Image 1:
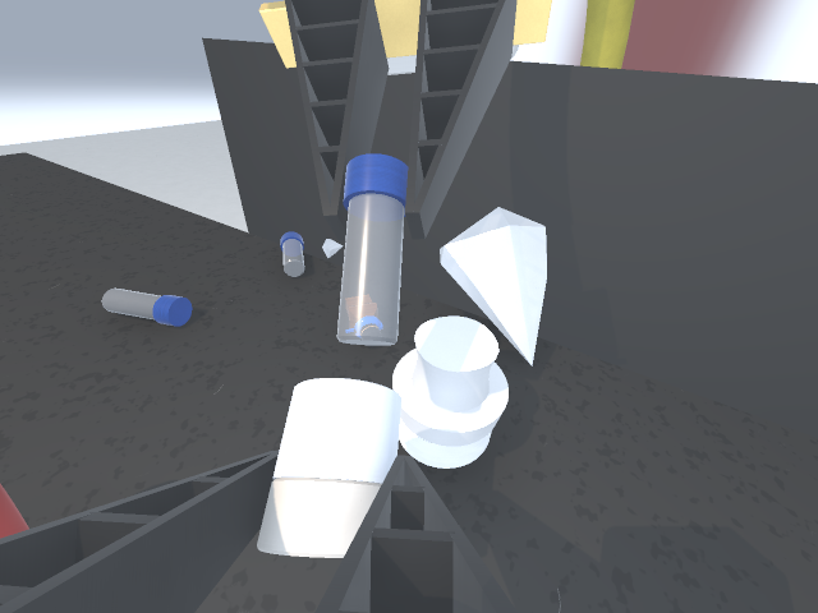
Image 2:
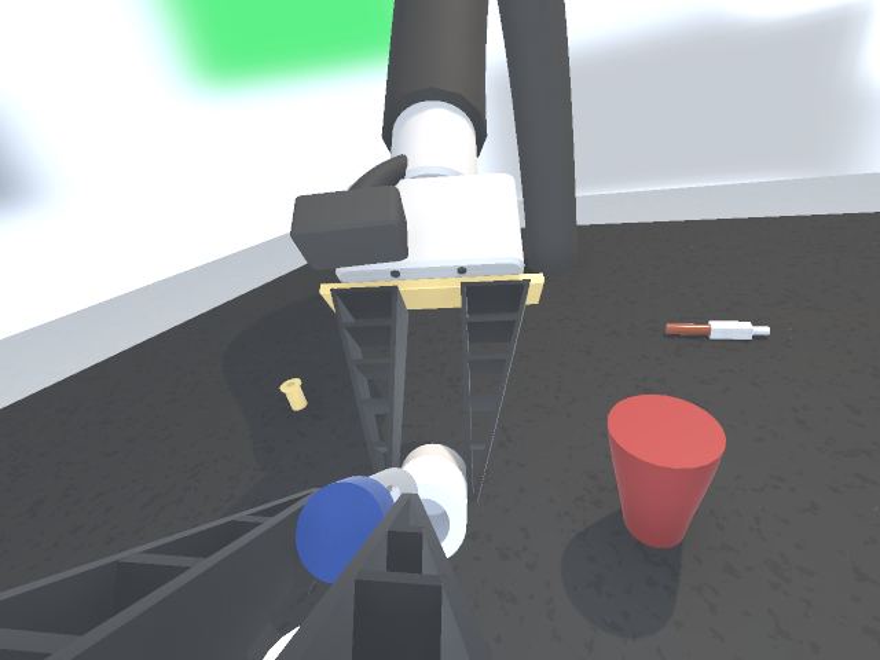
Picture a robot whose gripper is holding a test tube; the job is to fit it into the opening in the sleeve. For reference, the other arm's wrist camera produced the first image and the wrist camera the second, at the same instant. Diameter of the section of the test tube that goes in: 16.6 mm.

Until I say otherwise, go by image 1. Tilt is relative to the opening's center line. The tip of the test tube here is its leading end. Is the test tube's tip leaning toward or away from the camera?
It's leaning away from the camera.

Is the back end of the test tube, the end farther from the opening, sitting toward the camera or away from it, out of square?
Toward the camera

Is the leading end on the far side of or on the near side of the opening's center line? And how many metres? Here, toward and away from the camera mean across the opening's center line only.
near side, 0.0186 m

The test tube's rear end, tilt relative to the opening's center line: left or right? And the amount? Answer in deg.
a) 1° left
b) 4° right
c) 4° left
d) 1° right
c

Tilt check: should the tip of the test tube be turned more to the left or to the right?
left
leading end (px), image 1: (367, 342)
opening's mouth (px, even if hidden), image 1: (348, 395)
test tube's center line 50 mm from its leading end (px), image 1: (378, 180)
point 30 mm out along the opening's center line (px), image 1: (362, 309)
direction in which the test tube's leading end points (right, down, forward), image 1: [-0.04, 0.98, -0.22]
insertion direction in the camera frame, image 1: [-0.05, 0.85, -0.52]
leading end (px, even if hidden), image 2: (394, 492)
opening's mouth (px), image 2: (423, 523)
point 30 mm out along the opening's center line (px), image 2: (410, 582)
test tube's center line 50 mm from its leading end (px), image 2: (343, 528)
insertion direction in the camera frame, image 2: [0.05, -0.06, 1.00]
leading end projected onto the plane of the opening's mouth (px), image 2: (400, 479)
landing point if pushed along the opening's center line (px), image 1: (362, 376)

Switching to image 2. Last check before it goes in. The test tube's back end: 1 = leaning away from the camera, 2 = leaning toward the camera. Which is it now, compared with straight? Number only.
2

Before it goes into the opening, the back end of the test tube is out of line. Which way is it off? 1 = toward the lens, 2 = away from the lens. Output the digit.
1
